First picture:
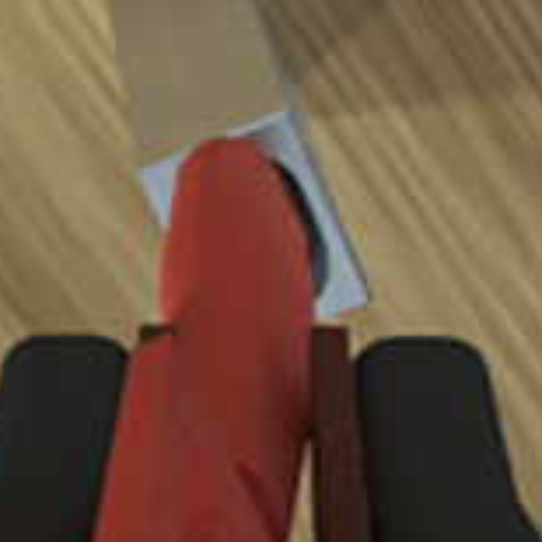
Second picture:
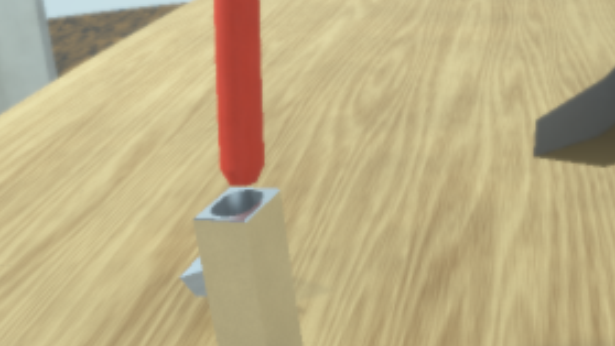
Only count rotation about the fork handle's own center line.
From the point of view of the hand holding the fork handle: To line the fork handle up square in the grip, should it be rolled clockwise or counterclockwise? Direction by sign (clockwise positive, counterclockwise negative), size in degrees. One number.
25

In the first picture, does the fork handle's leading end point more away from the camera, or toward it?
away

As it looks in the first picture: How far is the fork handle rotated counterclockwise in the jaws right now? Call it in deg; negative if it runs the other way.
25

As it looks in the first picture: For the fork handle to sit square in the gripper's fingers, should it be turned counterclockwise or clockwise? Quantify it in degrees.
clockwise, 25°
